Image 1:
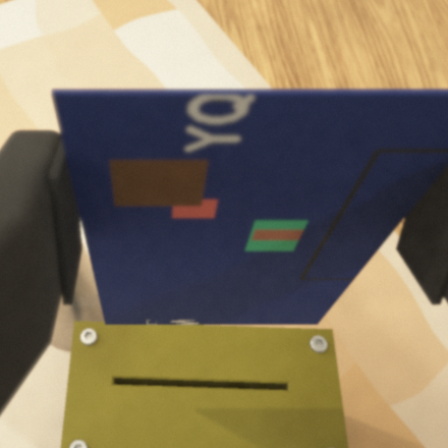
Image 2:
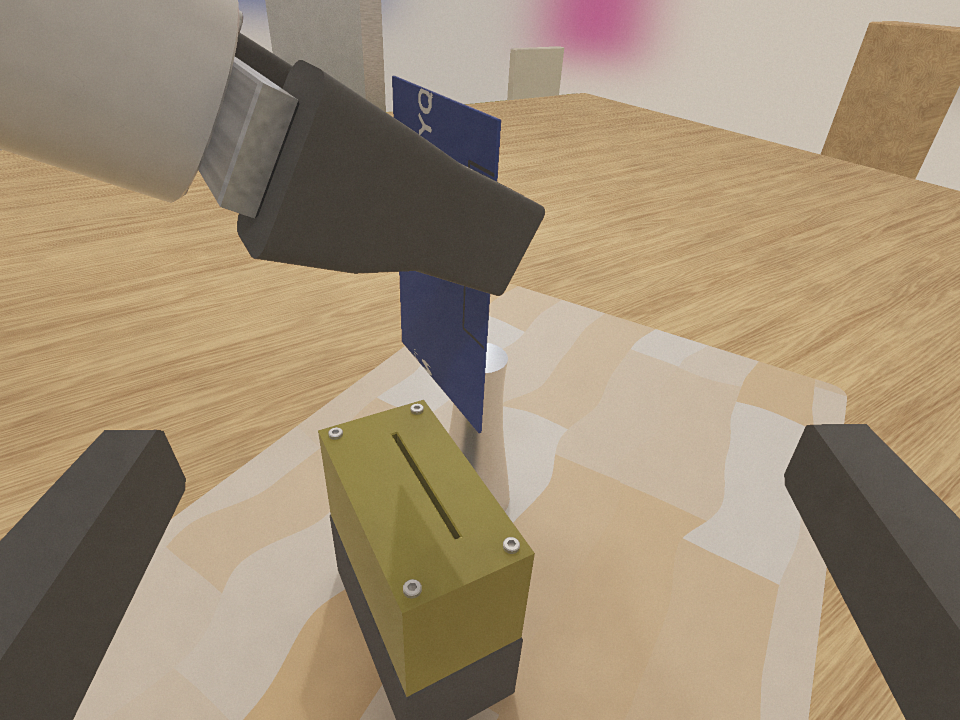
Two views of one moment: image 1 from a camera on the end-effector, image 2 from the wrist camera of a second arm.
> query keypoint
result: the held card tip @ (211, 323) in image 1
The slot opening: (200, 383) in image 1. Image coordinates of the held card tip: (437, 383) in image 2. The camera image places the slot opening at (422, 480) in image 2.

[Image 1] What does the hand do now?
Shift the held card 5.8 mm toward the bottom of the picture. Then slide it straight in.
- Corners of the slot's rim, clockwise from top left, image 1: (114, 377), (287, 383), (287, 389), (114, 384)
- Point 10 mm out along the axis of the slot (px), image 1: (203, 376)
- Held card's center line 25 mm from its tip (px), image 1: (221, 286)
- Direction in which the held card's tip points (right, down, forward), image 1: [0.00, 0.50, 0.87]
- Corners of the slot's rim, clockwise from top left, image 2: (391, 434), (396, 433), (460, 535), (454, 538)
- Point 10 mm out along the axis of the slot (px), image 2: (422, 460)
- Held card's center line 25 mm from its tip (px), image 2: (438, 316)
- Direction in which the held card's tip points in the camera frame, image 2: [-0.04, 0.82, 0.57]
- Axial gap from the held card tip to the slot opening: 41.5 mm
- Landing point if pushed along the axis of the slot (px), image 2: (437, 474)
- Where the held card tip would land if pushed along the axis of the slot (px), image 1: (199, 365)
